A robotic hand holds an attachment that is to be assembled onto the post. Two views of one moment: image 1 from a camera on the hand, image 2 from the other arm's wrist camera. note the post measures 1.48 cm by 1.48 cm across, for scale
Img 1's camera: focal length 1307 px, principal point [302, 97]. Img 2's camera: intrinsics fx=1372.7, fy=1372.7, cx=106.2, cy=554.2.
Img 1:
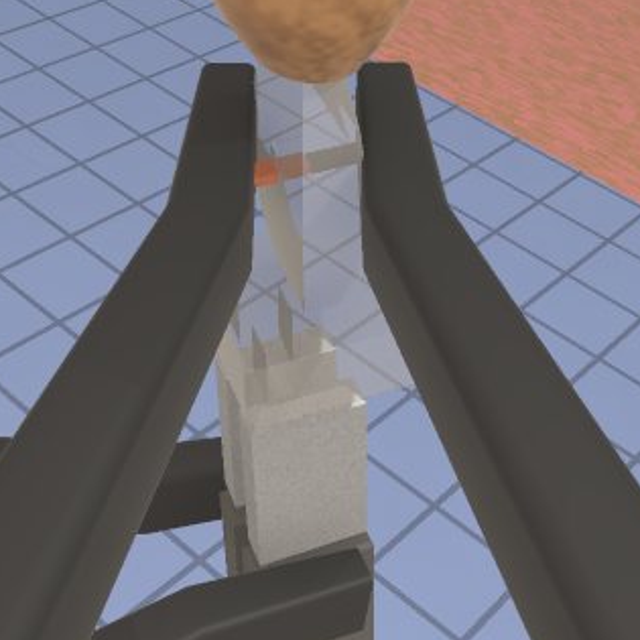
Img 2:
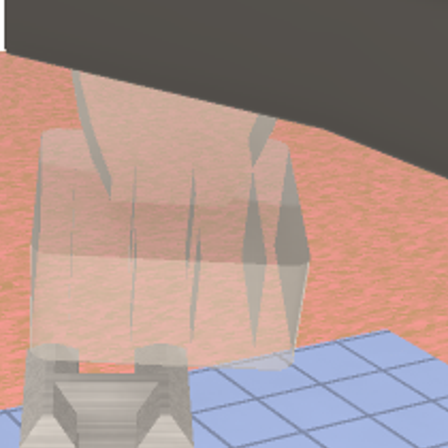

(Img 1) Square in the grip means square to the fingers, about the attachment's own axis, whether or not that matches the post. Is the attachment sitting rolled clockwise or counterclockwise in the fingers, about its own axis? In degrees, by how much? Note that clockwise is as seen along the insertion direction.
20° counterclockwise
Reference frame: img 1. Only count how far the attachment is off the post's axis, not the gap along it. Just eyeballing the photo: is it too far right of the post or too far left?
It's too far right.
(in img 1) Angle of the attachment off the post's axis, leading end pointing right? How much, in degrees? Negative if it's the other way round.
-1
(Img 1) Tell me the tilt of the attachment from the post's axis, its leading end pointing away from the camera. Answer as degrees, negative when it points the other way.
3
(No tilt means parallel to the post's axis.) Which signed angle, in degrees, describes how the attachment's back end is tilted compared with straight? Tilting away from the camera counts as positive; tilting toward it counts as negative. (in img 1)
-3°
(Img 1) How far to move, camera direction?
3.8 mm away from the camera.
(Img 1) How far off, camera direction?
3.8 mm too close to the camera.
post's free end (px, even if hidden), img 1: [288, 366]
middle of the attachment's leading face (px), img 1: [307, 342]
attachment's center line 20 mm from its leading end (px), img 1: [306, 212]
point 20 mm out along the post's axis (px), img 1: [282, 240]
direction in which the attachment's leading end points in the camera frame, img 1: [0.01, 0.82, 0.58]
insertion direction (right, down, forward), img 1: [0.03, 0.84, 0.54]
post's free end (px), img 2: [106, 377]
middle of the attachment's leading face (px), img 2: [159, 296]
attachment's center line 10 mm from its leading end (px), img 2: [168, 187]
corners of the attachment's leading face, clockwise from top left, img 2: [39, 228], [272, 239], [294, 373], [28, 361]
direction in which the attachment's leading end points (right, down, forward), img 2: [-0.05, 0.74, 0.67]
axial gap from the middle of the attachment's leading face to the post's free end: 7.6 mm
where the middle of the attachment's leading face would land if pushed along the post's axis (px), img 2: [156, 370]
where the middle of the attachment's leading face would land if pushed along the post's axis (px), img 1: [309, 388]
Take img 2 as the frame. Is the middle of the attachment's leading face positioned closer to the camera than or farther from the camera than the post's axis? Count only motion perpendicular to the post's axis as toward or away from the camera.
farther
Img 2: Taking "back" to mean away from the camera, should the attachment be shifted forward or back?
forward
